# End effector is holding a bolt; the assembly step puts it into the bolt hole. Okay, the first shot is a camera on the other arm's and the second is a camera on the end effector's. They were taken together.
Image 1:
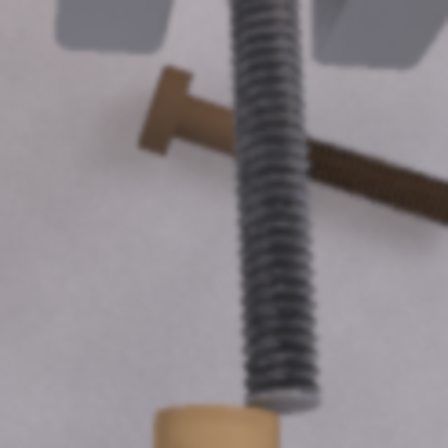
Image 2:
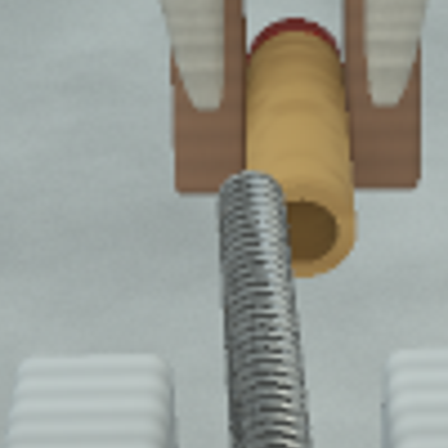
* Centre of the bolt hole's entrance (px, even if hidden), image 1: x=216, y=416
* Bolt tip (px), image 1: x=282, y=406
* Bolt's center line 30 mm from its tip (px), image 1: x=266, y=56
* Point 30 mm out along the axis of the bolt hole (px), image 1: x=225, y=70
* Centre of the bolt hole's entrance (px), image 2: x=301, y=232
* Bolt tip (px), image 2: x=250, y=197
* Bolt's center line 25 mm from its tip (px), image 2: x=266, y=389
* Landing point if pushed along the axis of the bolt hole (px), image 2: x=250, y=194
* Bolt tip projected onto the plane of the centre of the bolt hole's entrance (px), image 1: x=282, y=411
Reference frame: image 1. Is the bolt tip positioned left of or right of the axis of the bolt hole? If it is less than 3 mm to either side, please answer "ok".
Right
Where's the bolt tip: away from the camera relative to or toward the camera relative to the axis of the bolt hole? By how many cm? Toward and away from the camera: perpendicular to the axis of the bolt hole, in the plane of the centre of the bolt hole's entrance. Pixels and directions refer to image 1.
Toward, 0.31 cm
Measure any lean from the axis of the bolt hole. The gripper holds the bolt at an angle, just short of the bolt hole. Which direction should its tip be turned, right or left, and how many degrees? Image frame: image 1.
Left, 3 degrees
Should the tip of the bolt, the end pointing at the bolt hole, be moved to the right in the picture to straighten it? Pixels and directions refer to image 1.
No
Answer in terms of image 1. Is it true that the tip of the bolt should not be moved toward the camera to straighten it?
Yes
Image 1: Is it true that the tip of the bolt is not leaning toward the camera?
No
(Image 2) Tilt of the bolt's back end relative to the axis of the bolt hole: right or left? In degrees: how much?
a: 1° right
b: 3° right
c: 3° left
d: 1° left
b
